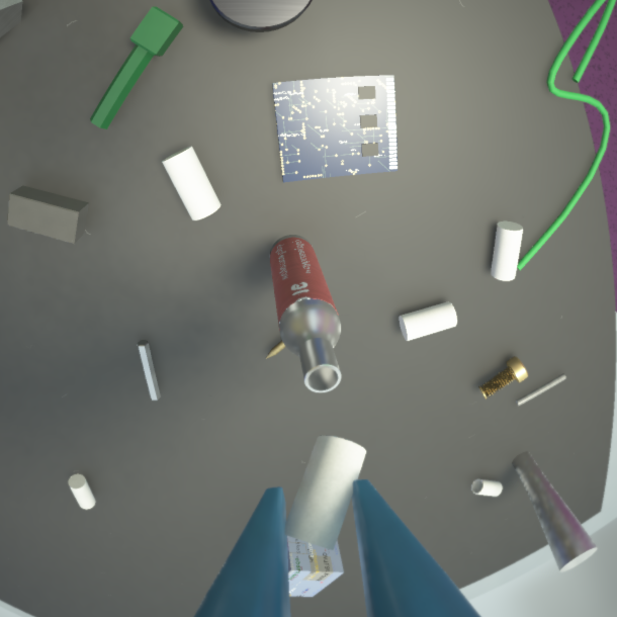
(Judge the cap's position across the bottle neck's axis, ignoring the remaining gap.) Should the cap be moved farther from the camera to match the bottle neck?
No
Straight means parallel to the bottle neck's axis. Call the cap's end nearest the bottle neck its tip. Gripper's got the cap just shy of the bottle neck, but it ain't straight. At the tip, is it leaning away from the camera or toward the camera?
Toward
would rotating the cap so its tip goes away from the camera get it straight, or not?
yes
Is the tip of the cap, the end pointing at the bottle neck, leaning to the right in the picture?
Yes
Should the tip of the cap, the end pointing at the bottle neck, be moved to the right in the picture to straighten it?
No
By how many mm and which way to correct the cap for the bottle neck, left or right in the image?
0.7 mm left
